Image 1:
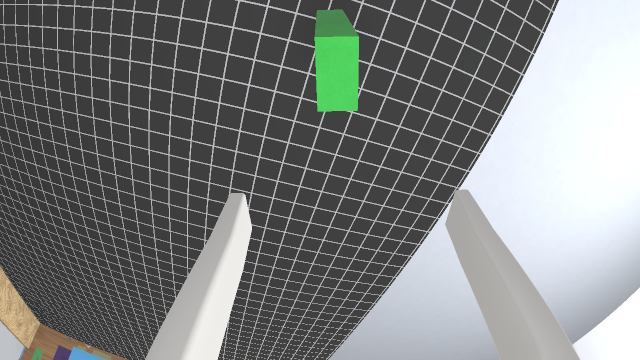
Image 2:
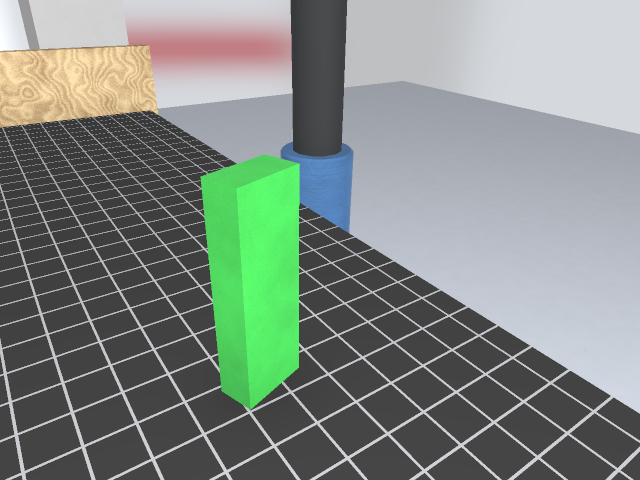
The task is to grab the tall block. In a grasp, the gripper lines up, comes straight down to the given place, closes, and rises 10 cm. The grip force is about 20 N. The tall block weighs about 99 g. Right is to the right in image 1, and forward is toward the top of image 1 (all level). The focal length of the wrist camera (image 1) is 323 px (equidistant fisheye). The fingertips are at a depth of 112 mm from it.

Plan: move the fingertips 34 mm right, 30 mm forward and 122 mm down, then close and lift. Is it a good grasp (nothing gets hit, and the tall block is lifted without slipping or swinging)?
No

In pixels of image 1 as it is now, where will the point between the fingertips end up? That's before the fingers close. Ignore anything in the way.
(389, 46)
